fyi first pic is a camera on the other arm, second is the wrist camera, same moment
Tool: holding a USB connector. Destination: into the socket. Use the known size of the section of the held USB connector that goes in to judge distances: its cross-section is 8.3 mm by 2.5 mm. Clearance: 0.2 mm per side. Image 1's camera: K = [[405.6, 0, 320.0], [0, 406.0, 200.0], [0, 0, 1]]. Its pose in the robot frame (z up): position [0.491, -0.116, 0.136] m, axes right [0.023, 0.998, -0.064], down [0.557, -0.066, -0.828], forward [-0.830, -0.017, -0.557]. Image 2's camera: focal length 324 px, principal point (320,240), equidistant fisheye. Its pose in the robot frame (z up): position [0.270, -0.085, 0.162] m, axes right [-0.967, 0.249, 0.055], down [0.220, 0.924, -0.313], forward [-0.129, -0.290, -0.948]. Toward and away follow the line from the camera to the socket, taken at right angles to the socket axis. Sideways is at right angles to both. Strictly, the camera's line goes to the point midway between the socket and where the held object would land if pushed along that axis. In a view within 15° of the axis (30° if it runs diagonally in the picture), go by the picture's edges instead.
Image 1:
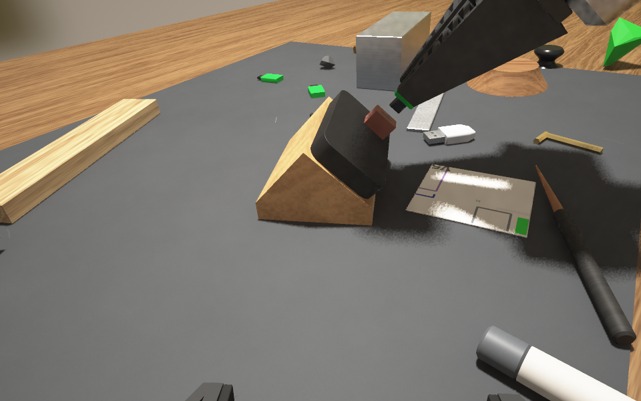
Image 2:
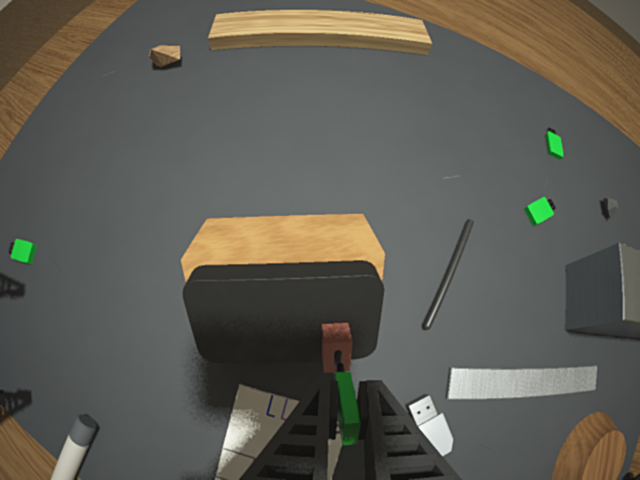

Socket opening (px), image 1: (386,116)
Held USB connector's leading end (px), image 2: (339,370)
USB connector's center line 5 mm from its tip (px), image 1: (400,103)

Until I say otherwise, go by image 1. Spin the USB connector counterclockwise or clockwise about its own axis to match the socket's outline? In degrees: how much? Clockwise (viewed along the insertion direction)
0 degrees
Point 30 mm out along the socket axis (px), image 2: (348,424)
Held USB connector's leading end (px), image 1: (394,109)
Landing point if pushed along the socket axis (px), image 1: (386,116)
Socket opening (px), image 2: (337,358)
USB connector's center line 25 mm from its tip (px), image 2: (349,427)
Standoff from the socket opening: 0.62 cm
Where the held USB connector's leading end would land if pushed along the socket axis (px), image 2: (337,358)

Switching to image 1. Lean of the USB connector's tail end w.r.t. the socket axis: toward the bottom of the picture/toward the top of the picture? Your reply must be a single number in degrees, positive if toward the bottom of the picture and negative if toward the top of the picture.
0
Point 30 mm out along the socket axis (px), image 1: (424,80)
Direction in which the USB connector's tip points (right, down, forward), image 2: [-0.08, -0.42, 0.90]
